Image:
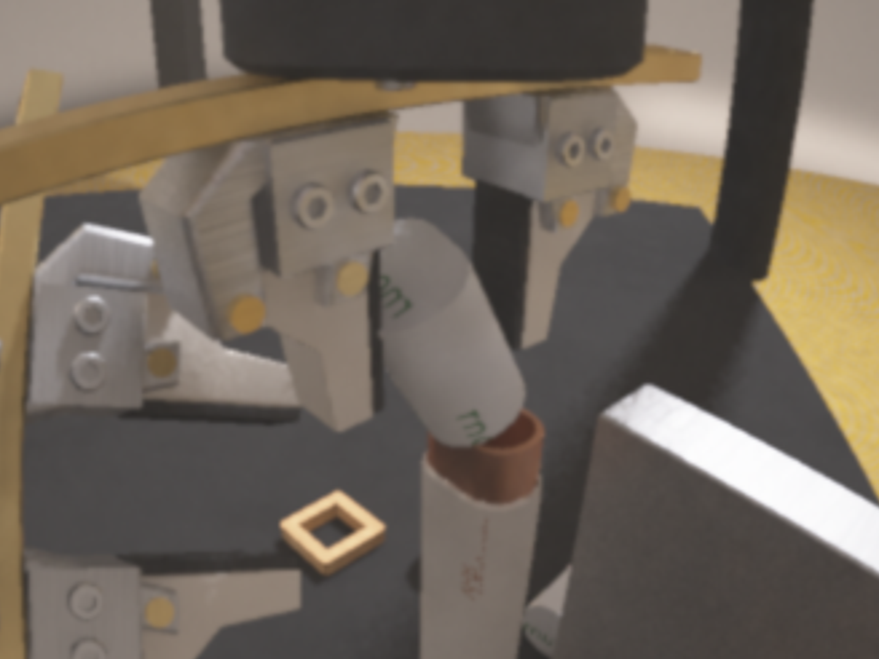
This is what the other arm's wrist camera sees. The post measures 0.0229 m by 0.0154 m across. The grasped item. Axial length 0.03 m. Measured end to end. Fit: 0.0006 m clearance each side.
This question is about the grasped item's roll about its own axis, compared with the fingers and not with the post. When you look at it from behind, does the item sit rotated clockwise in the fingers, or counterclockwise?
clockwise
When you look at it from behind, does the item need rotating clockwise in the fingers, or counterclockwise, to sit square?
counterclockwise
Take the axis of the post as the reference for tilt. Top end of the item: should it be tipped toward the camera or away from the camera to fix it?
away
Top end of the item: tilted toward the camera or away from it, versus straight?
Toward
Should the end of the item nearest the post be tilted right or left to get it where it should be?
left
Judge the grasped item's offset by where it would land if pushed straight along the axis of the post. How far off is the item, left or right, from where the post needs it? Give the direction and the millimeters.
4 mm left
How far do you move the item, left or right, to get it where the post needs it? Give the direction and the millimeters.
4 mm right
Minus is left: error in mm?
-4 mm
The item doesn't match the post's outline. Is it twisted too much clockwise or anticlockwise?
clockwise
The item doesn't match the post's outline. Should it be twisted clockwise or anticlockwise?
anticlockwise
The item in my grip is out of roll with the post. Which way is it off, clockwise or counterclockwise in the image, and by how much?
Clockwise, by 15.5°.
